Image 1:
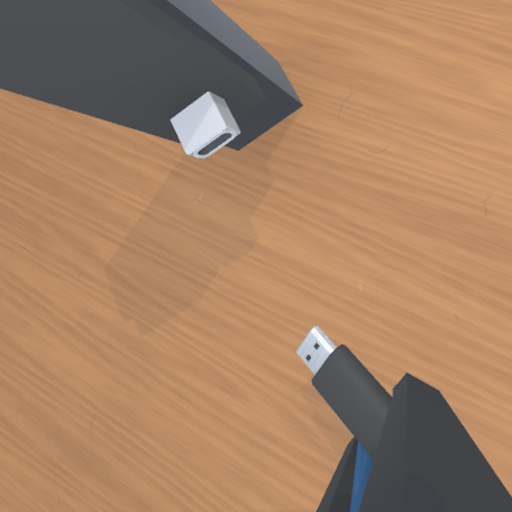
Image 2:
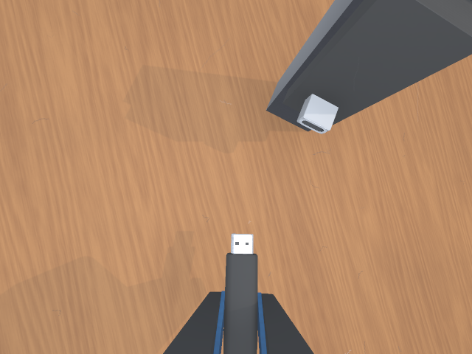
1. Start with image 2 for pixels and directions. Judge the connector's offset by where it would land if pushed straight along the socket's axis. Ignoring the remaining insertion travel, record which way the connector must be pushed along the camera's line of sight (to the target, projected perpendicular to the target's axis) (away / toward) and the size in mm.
Toward, 7.6 mm

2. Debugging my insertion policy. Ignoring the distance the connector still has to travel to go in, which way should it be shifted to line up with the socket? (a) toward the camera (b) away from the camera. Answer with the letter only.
a

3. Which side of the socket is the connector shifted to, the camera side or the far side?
The far side, 7.6 mm.

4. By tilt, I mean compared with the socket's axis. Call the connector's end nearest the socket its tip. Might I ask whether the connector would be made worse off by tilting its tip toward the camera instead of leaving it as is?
No

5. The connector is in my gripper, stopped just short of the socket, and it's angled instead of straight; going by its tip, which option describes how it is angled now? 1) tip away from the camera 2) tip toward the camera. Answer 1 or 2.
1

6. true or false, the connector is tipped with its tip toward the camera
false

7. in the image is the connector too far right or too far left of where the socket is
too far left

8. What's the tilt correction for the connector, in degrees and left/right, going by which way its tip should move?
22° right

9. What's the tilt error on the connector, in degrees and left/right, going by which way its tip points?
22° left
